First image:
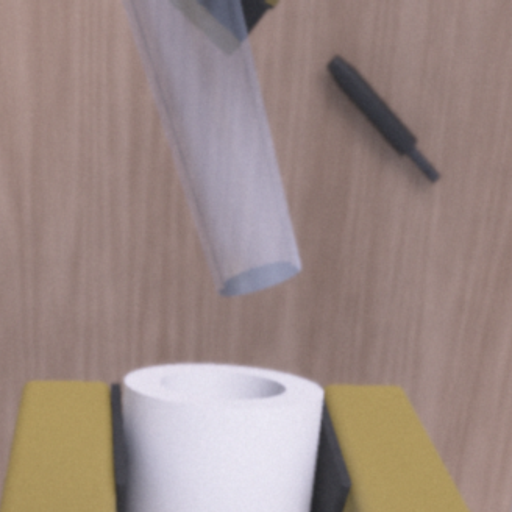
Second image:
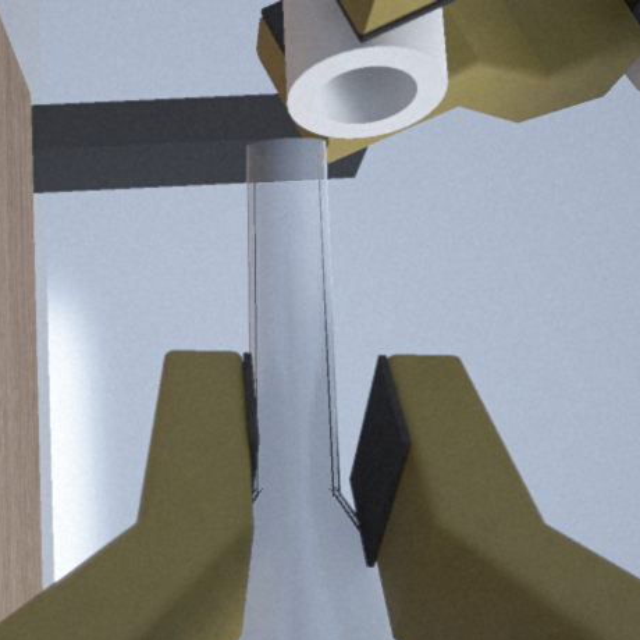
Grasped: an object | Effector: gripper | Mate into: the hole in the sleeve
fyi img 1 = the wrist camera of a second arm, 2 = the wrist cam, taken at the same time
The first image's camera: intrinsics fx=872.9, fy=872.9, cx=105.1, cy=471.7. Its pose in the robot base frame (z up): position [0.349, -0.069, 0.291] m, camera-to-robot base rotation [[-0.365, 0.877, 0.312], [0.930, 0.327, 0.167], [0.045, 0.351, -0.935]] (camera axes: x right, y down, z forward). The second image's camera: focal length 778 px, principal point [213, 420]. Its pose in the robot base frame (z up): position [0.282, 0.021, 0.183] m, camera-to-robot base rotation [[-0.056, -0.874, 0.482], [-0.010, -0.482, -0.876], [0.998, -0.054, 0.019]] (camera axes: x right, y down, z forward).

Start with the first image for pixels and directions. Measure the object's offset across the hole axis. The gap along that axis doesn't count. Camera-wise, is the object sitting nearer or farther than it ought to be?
farther

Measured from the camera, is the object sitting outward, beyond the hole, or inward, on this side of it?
Outward

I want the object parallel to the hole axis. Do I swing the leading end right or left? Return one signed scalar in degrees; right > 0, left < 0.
-20

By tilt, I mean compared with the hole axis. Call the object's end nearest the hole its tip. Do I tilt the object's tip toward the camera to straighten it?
Yes.

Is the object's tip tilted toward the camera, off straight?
No.

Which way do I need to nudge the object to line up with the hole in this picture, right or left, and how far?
Left, 2.8 mm

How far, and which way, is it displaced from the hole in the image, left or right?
2.8 mm right
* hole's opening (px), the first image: [222, 384]
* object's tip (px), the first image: [258, 280]
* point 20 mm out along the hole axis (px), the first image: [240, 174]
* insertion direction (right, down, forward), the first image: [-0.04, 0.95, 0.32]
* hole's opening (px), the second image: [366, 96]
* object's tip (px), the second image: [285, 144]
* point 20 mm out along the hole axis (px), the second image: [375, 246]
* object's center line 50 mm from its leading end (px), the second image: [296, 546]
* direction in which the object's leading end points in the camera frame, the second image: [-0.05, -0.98, -0.20]
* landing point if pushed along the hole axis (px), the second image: [283, 73]
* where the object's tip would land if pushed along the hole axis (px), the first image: [251, 363]

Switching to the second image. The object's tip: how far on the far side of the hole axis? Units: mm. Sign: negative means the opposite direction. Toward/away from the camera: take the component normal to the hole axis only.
-7.0

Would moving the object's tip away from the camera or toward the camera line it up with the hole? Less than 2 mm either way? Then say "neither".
away
